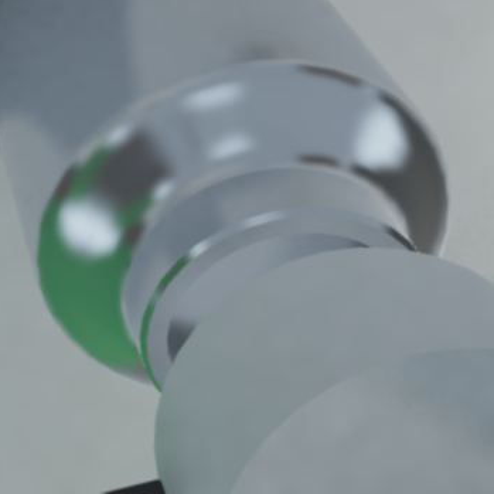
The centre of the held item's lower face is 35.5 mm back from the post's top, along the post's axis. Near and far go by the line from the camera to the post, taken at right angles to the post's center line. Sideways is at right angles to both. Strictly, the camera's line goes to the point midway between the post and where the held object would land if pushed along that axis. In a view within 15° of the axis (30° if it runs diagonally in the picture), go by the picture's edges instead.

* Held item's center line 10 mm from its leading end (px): (390, 480)
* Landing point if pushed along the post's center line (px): (262, 255)
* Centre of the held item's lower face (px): (360, 439)
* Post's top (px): (286, 328)
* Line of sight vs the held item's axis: 30°
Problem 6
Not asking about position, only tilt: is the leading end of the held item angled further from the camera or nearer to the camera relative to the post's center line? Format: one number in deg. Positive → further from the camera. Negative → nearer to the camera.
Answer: 20
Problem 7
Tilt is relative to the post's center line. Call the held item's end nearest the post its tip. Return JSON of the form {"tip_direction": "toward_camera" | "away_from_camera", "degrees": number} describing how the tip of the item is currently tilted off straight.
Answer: {"tip_direction": "away_from_camera", "degrees": 20}
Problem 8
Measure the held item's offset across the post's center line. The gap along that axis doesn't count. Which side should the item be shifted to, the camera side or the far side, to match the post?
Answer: The far side, 14.6 mm.
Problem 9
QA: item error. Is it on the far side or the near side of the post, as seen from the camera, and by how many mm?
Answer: Near side, 14.6 mm
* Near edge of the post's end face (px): (236, 232)
